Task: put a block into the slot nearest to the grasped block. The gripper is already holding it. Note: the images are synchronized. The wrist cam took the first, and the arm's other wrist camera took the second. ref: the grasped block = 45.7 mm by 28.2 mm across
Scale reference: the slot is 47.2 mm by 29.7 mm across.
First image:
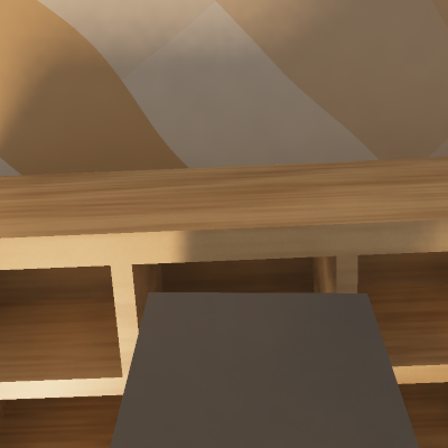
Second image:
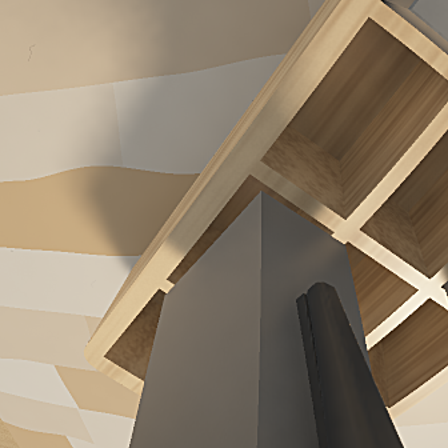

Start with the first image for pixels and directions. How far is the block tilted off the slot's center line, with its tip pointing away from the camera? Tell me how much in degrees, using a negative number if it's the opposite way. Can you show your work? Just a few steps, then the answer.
If it were straight, the block would be seen about 31° from end-on
It's seen about 40° from end-on
Its tail end leans 40 - 31 = 9° further from the camera, so its tip points nearer to the camera
So: -9
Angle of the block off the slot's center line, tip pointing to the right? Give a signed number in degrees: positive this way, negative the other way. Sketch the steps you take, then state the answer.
Tip at [256, 345]
20 mm back along its center line: [259, 415]
If it were straight, that would be at [260, 403]
The difference has a component of 1.7 px to the left
At about 5.33 px/mm, that's 1.7 / 5.33 = 0.3 mm
Its tail end leans asin(0.3 / 20) = 1° that way, so its tip points to the right
So: 1
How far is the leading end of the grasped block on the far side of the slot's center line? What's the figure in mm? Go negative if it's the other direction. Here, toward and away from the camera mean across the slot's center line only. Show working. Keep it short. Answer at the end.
The first image: tip at [256, 345], slot at [236, 318]
The second image: tip at [251, 271], slot at [245, 258]
Let g be the gap along the axis, d the offset away from the first image's camera, and s the offset to the right in the first image
s ≈ 4.4 mm
In the first image it looks 5.8 mm out along the axis: 0.48 g + 0.87 d - 0.03 s = 5.8
In the second image it looks 2.4 mm across the axis (right is positive): 0.92 d + 0.4 s = 2.4
Solving: g = 11.1 mm, d = 0.7 mm
So: 0.7
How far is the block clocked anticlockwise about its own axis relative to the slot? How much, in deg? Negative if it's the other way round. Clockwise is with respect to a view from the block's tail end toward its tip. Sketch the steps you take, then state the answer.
Across its tip, its midline runs from [155, 344] to [359, 345]
Matched to the slot, that would run from [155, 348] to [359, 342]
So it's rolled about 3° clockwise
So: -3
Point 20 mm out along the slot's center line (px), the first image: [237, 366]
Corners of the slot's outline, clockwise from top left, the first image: [131, 264], [336, 256], [336, 368], [142, 376]
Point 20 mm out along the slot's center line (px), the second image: [234, 300]
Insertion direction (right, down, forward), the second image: [0.20, -0.36, 0.91]
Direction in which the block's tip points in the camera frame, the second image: [0.08, -0.45, 0.89]
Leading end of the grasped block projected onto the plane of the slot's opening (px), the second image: [255, 250]
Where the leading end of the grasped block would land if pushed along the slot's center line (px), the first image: [255, 320]
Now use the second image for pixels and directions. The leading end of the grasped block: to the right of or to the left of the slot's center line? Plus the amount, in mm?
2.5 mm right
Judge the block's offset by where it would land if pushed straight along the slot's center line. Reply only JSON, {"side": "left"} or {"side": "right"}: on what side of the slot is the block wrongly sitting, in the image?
{"side": "right"}
